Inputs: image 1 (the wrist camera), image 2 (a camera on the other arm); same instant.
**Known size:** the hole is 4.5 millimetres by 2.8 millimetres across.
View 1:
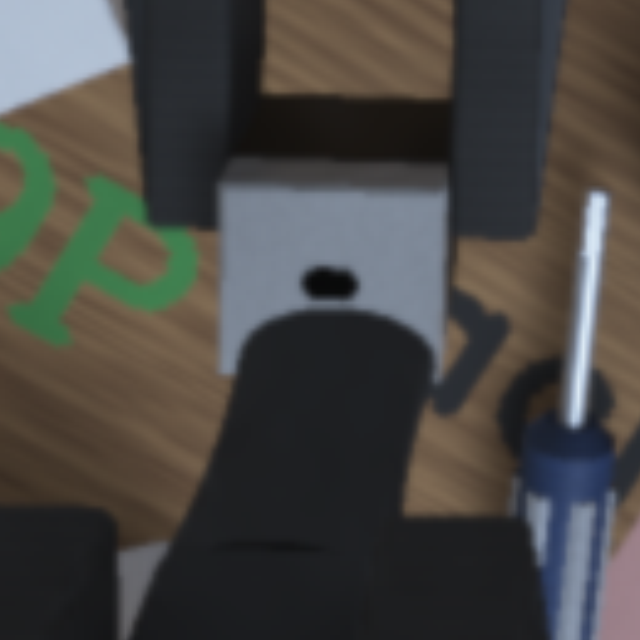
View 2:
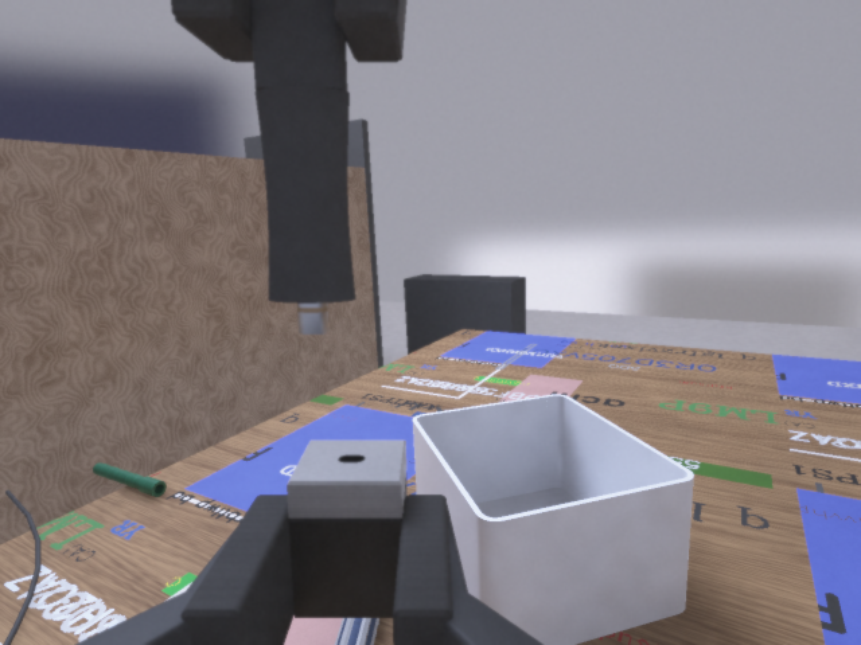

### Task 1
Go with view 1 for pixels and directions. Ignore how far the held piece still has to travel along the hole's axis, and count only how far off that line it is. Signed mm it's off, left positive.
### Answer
-2.0 mm
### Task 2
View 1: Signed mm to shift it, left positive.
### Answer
2.0 mm
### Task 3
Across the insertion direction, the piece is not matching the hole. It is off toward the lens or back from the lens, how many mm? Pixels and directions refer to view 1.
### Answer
Toward the lens, 7.3 mm.
